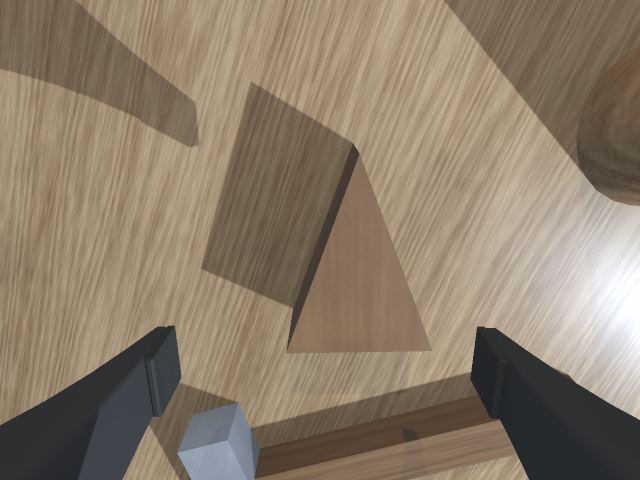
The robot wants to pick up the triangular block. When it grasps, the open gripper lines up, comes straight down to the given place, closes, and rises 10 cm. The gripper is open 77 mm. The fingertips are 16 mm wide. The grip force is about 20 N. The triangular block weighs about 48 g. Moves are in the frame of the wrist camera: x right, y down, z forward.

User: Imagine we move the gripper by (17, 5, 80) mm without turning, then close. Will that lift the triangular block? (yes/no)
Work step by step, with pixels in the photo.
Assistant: Open fingertips: (276, 315) and (446, 316)
Their height above the table: 9 mm
Way in: clear.
The fingers overlap it by 28 mm from their tips.
Width at the pads: 56 mm
Once gripped, the pads press on it head-on.
Weight: about 48 g
Center of mass: (355, 273), 24 mm horizontally from the middle of where it's gripped
The pads can hold that.
Answer: yes

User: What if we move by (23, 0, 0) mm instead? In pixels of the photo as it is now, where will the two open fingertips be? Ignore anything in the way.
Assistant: (268, 351) and (562, 352)

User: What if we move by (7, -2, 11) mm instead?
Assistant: (216, 333) and (483, 334)
